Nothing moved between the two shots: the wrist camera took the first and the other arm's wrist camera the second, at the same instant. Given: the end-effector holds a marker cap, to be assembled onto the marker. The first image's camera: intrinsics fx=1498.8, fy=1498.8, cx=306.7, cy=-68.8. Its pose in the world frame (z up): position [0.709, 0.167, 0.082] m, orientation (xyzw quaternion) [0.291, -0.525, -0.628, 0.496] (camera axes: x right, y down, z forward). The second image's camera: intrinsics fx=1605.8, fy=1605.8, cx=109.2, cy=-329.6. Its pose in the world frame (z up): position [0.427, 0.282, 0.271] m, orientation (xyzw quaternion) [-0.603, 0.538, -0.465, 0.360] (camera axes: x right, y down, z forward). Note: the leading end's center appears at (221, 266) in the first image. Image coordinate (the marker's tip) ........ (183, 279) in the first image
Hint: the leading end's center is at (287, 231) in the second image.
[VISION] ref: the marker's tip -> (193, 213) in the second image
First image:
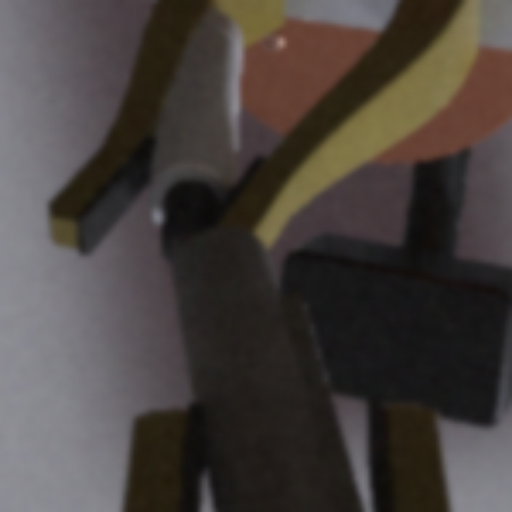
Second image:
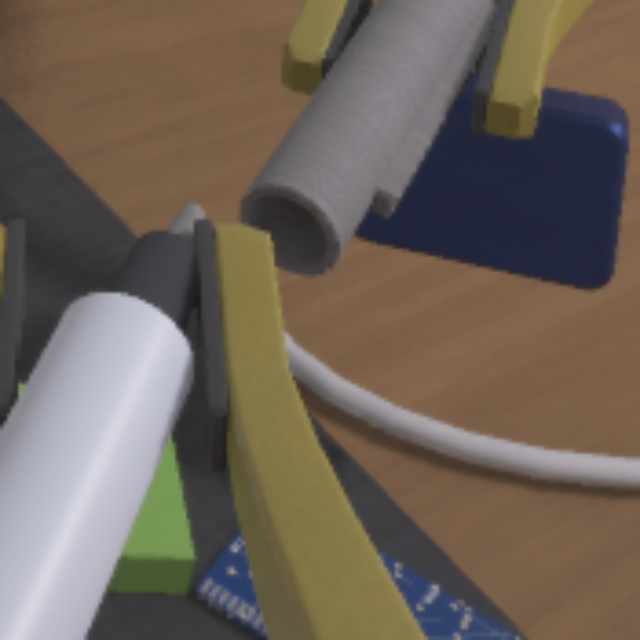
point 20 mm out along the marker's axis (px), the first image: (173, 380)
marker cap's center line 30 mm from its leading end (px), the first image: (264, 459)
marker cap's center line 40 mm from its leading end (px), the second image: (420, 24)
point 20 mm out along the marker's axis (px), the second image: (249, 96)
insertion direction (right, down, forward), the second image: [-0.35, 0.33, -0.88]
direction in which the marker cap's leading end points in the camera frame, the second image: [-0.50, 0.38, -0.78]
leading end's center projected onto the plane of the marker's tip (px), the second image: (246, 334)
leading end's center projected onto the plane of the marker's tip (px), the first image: (225, 193)
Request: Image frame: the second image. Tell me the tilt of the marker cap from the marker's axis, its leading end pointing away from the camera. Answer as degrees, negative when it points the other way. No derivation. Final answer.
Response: 7
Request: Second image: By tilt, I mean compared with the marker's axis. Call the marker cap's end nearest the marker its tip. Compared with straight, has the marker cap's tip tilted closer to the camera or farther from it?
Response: Farther from the camera.
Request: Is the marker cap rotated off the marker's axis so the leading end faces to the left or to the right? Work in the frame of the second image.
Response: left
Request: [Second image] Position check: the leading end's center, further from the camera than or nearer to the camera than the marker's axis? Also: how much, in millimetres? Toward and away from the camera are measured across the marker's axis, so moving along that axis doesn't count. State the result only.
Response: further, 10.5 mm
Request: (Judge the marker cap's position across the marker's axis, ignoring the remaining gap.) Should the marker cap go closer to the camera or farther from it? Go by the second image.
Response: Closer
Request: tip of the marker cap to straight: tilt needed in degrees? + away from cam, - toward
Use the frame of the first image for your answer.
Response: +4°
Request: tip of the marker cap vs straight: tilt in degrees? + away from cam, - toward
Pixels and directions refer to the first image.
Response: -4°
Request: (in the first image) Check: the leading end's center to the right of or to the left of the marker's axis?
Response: right
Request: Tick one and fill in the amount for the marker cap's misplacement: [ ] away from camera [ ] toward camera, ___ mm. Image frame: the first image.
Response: Toward camera, 13.3 mm
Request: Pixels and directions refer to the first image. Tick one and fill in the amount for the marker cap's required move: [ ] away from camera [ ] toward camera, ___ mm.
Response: Away from camera, 13.3 mm
